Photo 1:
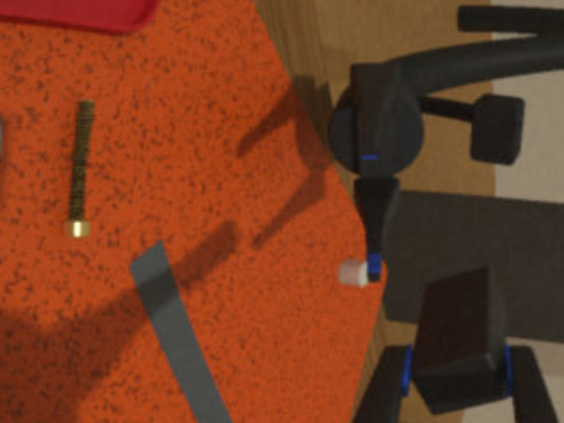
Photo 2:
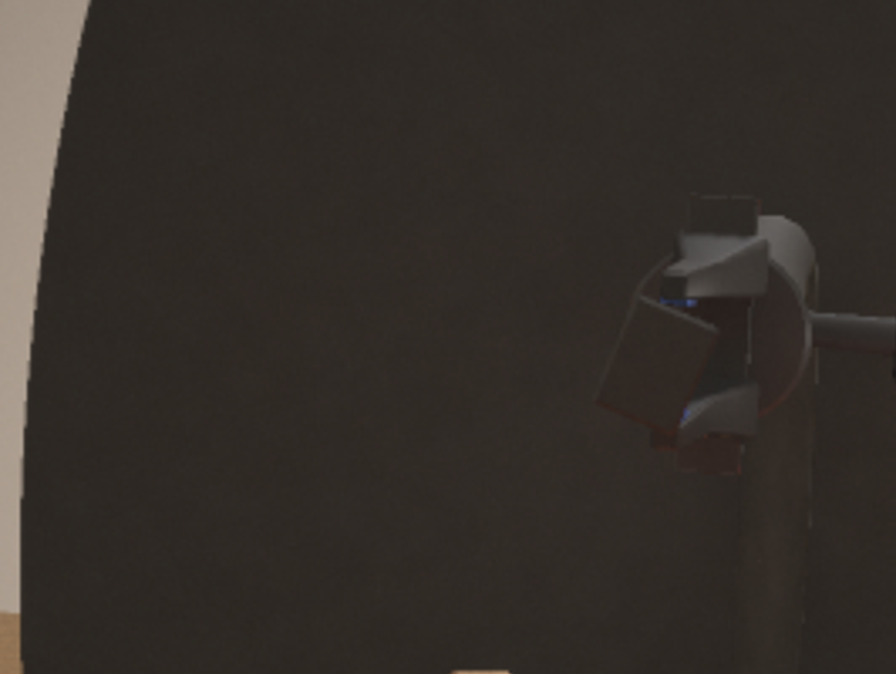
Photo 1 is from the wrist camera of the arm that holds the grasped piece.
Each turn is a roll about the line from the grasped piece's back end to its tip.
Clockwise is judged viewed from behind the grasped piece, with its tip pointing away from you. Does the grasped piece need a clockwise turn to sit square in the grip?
Yes

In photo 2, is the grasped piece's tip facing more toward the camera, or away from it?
Toward

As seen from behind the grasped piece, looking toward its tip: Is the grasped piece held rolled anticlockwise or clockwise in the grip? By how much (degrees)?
20° anticlockwise
